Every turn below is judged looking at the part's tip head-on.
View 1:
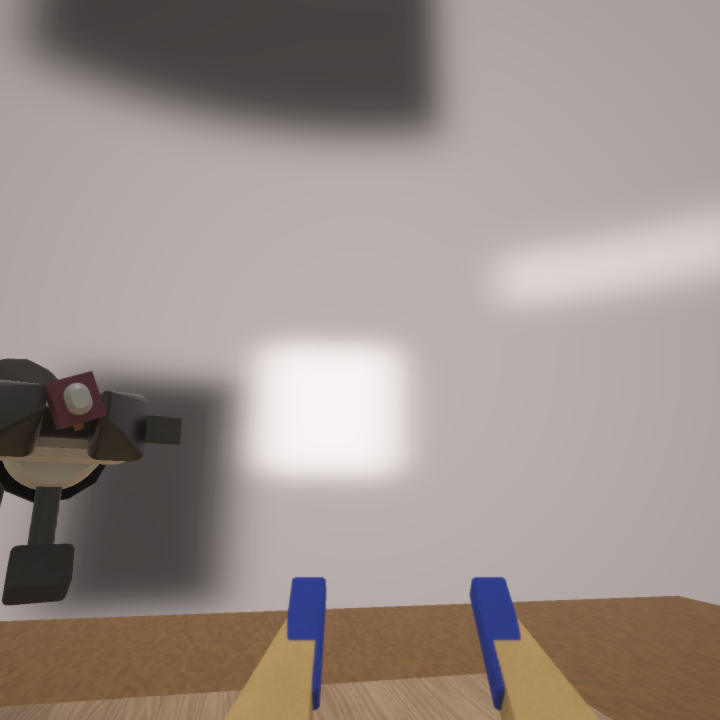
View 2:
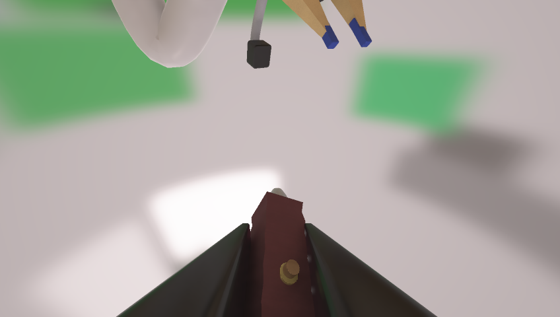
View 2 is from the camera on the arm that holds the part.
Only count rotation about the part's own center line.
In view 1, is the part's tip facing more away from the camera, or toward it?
Toward
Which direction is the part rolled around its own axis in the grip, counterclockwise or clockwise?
Counterclockwise
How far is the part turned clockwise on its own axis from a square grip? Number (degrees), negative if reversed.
-24.1
